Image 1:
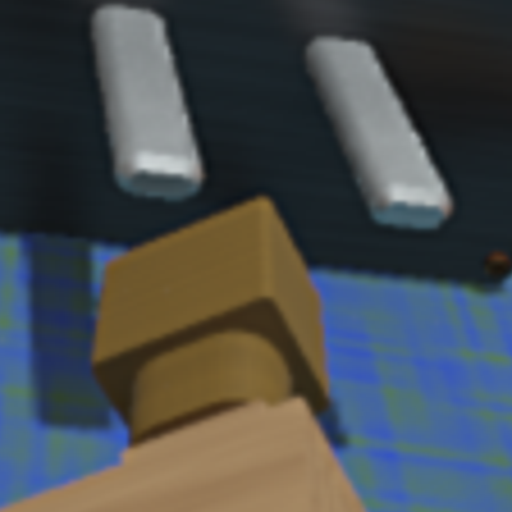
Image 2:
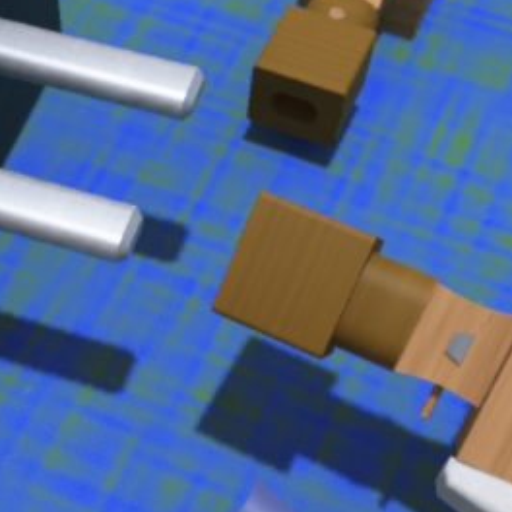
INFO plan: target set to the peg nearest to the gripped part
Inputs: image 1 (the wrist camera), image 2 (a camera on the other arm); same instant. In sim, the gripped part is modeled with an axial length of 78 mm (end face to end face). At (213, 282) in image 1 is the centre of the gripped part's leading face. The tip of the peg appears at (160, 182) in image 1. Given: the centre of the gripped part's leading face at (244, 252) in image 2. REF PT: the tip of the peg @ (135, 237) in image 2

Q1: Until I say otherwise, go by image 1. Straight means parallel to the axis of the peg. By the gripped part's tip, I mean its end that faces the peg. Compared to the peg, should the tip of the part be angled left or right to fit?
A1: Left.
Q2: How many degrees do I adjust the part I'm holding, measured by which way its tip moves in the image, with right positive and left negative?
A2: -8°
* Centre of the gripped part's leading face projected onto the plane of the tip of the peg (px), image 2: (144, 224)
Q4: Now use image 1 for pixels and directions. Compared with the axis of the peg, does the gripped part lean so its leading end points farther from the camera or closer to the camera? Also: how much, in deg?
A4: Farther, 4°
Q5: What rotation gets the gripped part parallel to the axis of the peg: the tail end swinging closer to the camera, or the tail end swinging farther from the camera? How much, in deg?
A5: Farther, 4°
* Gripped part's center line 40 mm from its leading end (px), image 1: (209, 478)
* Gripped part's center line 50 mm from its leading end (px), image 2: (484, 355)
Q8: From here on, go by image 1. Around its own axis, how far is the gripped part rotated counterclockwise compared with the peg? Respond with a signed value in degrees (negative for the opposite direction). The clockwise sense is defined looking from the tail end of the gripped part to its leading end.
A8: 39
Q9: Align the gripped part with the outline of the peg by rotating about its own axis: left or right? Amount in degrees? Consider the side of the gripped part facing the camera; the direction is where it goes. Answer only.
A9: Right, 39°
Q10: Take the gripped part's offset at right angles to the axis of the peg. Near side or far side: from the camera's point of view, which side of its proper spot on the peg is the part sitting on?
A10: Far side
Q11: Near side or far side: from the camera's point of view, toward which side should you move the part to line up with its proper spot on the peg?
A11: Near side
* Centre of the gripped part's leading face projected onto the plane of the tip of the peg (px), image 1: (192, 200)
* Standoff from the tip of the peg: 21 mm
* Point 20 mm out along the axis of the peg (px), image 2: (232, 264)
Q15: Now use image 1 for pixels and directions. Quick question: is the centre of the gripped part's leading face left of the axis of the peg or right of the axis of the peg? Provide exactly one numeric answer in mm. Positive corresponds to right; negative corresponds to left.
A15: 4
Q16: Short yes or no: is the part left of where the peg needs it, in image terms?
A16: No
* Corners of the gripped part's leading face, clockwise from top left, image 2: (260, 188), (278, 197), (230, 309), (209, 311)
